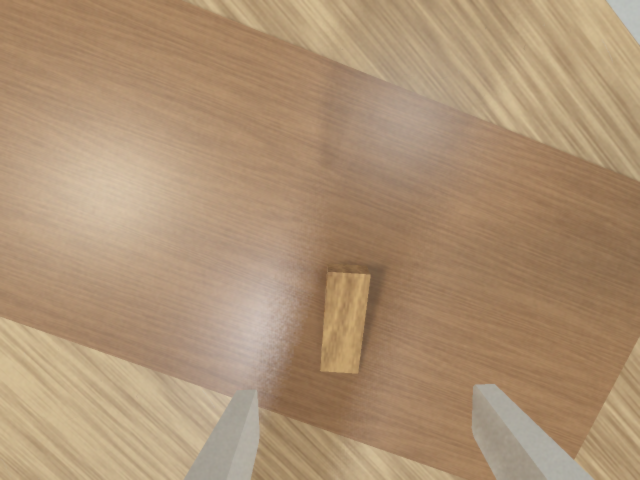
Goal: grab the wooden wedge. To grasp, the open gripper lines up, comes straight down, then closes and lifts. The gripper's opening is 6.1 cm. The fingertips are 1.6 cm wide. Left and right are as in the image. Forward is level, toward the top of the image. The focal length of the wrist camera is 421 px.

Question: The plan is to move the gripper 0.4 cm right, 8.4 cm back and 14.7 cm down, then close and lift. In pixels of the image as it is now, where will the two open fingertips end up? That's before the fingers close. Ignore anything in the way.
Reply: [300, 403] and [392, 401]

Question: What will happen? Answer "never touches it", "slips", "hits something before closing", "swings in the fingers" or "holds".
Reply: never touches it

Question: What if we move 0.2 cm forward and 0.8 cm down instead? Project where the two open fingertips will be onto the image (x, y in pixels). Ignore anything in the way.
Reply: [262, 390] and [463, 386]

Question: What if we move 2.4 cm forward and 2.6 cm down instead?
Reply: [268, 302] and [449, 298]
